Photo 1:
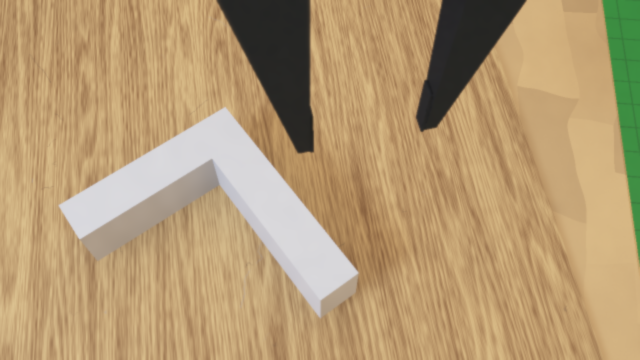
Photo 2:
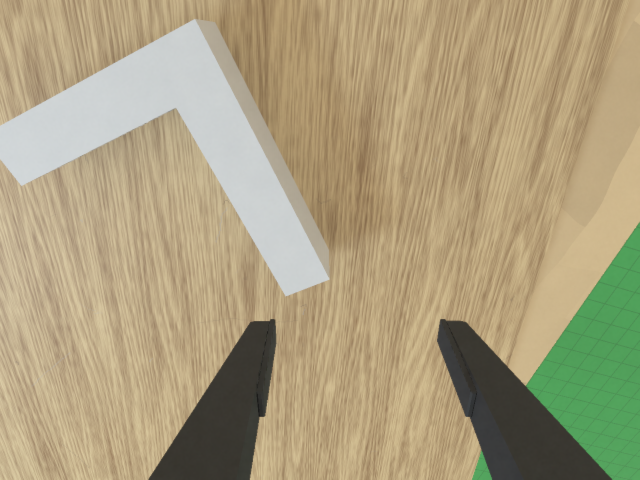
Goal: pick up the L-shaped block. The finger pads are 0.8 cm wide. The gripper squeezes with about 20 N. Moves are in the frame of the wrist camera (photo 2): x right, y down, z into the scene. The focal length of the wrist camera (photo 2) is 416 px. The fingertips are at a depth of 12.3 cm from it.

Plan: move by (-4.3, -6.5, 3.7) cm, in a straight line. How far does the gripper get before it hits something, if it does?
All the way
